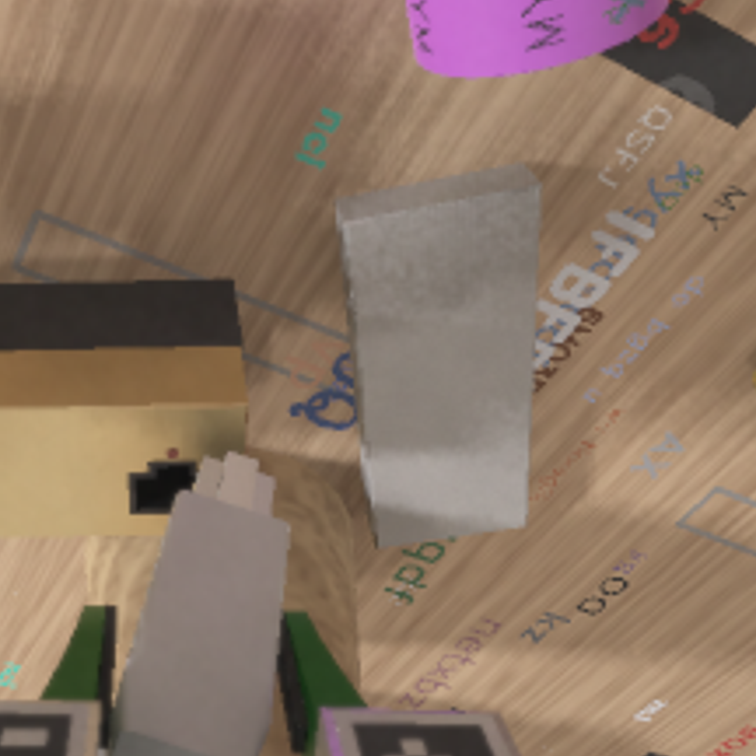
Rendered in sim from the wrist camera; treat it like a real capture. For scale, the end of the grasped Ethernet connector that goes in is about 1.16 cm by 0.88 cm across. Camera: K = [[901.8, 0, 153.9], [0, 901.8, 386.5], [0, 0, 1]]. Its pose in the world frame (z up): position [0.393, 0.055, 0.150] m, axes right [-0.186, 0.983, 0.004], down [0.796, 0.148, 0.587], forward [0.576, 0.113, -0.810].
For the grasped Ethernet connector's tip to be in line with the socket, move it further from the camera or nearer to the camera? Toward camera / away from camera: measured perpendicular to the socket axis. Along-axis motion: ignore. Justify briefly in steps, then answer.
Tip at [234, 482], socket at [173, 493]
Gap along the axis ≈ 4.0 mm
Pushed straight in, it lands at [232, 465]
Its miss has a component of 23.3 px nearer to the camera
Scale that way ≈ 4.58 px/mm
Offset = 23.3 / 4.58 = 5.1 mm
So: further

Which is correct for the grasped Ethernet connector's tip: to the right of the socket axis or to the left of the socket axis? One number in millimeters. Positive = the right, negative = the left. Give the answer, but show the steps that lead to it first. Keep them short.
Tip at [234, 482], socket at [173, 493]
Gap along the axis ≈ 4.0 mm
Pushed straight in, it lands at [232, 465]
Its miss has a component of 60.8 px to the right
Scale that way ≈ 6.13 px/mm
Offset = 60.8 / 6.13 = 9.9 mm
So: +9.9

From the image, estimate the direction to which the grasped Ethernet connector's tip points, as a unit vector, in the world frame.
[0.08, 0.21, -0.97]

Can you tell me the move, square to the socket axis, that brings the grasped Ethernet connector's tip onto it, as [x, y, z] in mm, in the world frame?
[7.6, -8.2, 0.0]

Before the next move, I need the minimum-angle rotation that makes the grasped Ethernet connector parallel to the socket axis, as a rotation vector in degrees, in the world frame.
[-12, 5, 0]

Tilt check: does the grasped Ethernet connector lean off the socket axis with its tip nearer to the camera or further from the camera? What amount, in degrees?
further, 8°

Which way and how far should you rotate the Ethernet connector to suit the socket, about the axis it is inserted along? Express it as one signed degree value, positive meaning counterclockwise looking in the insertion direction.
+14°

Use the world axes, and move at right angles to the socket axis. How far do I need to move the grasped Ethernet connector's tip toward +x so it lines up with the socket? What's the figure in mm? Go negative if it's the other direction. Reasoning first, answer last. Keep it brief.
Move to the right ≈ -9.9 mm, along [-0.27, 0.96, 0.00]
Move further from the camera ≈ 5.1 mm, along [0.96, 0.27, 0.00]
x: -9.9 × -0.27 + 5.1 × 0.96 = 7.6 mm
So: +7.6

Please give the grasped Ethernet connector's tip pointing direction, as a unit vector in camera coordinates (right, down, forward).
[0.19, -0.48, 0.86]

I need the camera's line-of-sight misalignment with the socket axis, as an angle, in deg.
43°

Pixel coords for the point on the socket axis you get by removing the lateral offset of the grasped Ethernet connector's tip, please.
[173, 509]

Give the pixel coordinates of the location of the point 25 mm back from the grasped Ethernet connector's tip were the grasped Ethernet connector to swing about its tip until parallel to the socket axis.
[248, 606]
